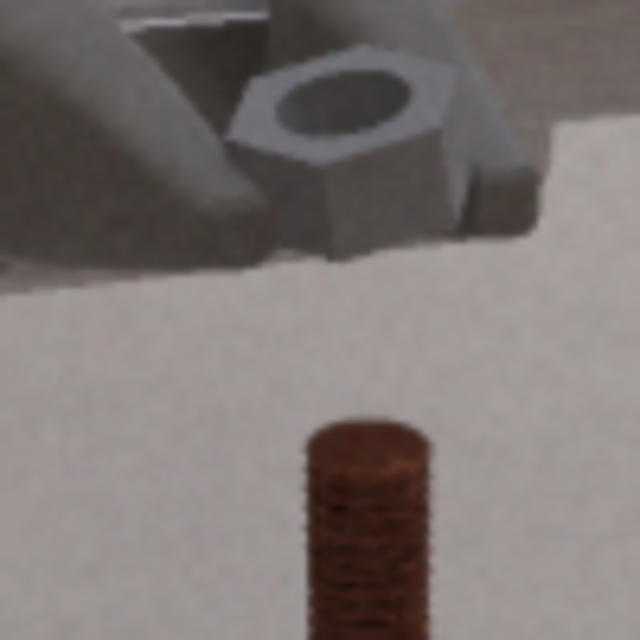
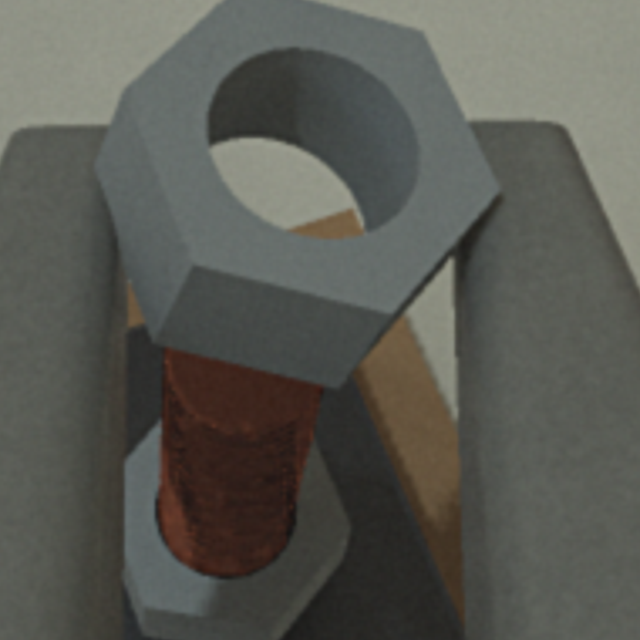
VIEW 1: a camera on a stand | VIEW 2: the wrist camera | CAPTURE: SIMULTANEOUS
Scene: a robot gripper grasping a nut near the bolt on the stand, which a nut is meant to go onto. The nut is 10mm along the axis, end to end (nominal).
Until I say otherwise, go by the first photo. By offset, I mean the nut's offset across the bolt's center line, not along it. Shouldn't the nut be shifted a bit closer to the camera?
Yes
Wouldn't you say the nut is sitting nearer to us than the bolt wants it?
No
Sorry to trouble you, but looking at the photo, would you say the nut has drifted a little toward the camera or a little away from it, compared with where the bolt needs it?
away
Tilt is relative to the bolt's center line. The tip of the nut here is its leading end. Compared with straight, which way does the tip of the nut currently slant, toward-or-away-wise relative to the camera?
Away from the camera
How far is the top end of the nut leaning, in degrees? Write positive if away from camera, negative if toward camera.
-8°
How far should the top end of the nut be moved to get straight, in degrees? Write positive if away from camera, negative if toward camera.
+8°
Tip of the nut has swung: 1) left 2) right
2
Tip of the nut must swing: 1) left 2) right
1
